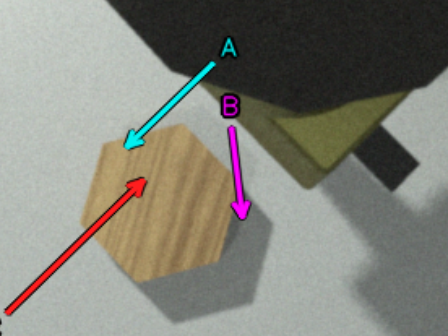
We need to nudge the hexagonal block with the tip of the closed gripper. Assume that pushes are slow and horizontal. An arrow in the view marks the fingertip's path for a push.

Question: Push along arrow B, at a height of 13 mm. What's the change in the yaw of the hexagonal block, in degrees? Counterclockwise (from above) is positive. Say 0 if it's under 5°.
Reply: -24

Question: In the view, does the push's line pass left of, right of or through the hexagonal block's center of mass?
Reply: Right of it

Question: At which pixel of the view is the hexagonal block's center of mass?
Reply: (162, 203)

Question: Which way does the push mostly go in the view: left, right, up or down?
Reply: down

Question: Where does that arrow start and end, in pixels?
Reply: From (231, 128) to (242, 216)
